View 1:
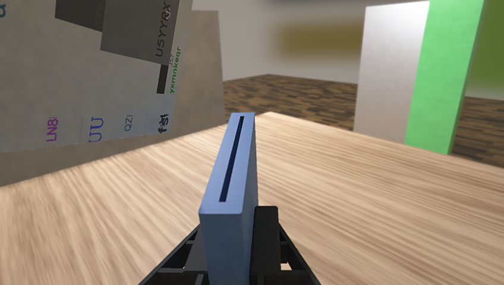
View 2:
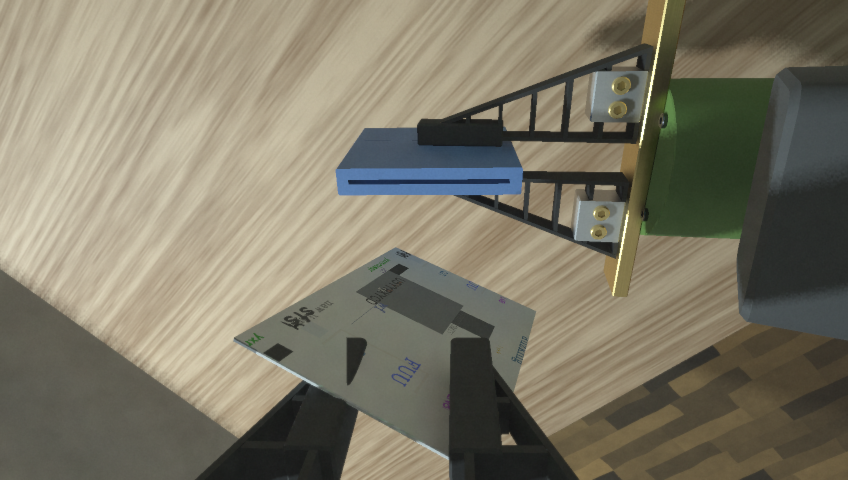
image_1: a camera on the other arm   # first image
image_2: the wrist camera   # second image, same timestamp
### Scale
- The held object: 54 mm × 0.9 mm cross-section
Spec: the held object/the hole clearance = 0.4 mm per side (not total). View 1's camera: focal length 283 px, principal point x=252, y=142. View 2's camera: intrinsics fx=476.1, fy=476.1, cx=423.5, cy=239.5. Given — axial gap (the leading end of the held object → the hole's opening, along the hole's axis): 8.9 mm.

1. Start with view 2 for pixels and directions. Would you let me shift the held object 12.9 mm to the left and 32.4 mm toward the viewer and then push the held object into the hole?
No. Swing the held object's tail end 15° to the right and 15° away from the viewer, pivoting on its leading end. Twist it 19° anticlockwise, as seen from its tail end. Then make that move, and slide it straight in.
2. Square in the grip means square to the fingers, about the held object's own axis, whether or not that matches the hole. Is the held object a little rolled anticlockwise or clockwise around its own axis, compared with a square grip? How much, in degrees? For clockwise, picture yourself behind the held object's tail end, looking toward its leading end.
Clockwise, 22°
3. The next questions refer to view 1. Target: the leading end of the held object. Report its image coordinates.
x=106, y=139
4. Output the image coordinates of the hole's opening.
x=235, y=147
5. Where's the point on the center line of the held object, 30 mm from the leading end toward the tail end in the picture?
x=122, y=24
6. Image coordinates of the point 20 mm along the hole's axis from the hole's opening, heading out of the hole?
x=230, y=83
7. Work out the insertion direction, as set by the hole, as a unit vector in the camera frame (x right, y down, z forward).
[0.04, 0.90, 0.44]
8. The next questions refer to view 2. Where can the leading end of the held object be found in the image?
x=463, y=278
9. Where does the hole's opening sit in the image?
x=428, y=181
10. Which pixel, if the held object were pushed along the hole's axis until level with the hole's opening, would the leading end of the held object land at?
x=462, y=266
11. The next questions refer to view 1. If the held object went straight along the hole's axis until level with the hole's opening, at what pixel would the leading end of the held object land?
x=115, y=168
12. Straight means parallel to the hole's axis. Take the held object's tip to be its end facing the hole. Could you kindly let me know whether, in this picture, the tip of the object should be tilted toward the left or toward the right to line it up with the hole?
The tip should be tilted toward the right.
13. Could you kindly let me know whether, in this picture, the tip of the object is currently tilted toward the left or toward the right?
The tip is tilted toward the left.
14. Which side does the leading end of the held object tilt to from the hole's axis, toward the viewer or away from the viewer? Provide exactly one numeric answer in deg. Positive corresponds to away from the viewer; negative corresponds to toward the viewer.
-9
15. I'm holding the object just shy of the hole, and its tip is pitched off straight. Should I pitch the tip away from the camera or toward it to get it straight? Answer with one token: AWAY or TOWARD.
AWAY
